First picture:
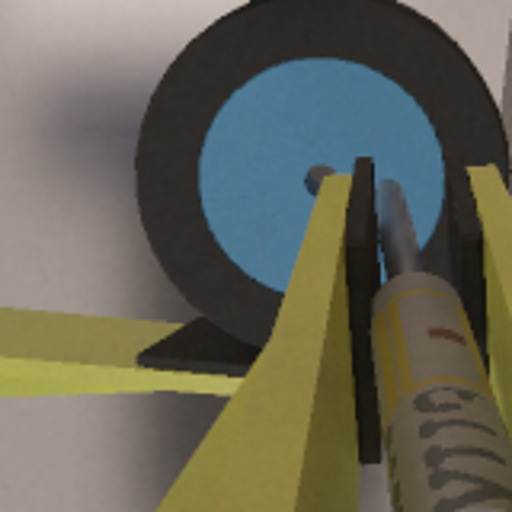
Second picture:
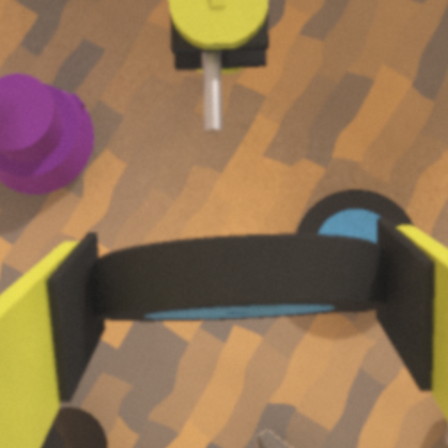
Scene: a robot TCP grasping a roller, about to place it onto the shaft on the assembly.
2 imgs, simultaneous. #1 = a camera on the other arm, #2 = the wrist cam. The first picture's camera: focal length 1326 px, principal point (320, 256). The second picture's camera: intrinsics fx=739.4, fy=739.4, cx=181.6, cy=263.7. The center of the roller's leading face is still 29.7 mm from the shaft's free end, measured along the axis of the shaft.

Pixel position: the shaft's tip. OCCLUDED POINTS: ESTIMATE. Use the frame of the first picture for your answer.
(387, 194)
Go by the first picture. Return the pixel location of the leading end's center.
(321, 181)
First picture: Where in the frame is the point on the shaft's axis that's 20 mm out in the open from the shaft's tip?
(380, 163)
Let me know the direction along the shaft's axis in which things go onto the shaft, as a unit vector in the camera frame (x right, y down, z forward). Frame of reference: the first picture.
[0.00, 0.27, -0.96]
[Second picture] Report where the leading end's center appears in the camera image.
(235, 256)
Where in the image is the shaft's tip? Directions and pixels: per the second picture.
(213, 132)
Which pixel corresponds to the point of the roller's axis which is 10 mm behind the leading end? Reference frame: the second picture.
(238, 305)
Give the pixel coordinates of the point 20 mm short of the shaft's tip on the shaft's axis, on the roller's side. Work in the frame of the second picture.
(215, 220)
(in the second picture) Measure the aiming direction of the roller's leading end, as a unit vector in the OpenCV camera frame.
[-0.04, -0.99, 0.12]
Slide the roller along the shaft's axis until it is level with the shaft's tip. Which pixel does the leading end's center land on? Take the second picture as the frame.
(231, 117)
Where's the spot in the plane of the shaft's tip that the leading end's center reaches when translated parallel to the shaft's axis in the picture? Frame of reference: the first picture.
(322, 230)
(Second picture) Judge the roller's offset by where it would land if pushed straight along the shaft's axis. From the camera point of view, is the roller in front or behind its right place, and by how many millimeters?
In front, 8.8 mm
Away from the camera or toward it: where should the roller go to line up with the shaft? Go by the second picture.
Away from it
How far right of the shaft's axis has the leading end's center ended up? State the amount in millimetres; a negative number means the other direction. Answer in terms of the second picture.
4.1
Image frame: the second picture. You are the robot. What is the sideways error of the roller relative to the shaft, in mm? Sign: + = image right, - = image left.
+4.1 mm
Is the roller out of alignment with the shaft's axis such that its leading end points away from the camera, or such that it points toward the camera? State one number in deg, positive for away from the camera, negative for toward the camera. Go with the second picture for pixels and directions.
-3
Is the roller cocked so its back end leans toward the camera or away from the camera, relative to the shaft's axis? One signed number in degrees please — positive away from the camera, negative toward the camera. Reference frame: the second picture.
3
